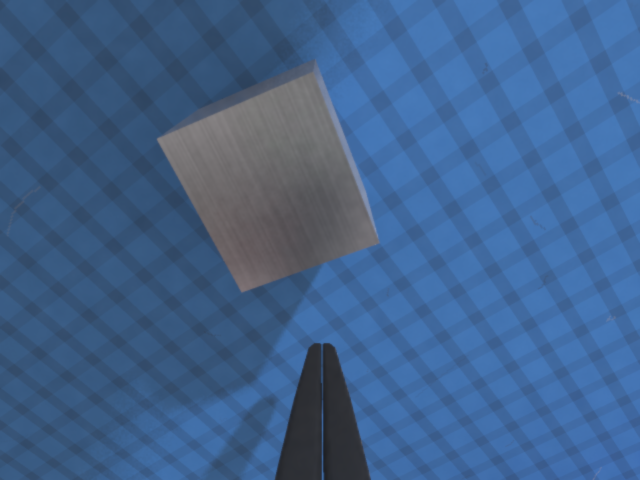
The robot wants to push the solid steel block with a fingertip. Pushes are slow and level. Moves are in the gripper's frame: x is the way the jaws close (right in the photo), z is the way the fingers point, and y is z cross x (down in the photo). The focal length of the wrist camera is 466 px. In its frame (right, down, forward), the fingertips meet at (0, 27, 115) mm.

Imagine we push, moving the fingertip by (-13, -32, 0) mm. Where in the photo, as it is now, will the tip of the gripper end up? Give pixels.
(260, 228)

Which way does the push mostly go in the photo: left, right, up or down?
up

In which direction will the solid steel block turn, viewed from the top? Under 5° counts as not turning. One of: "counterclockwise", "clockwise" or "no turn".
clockwise
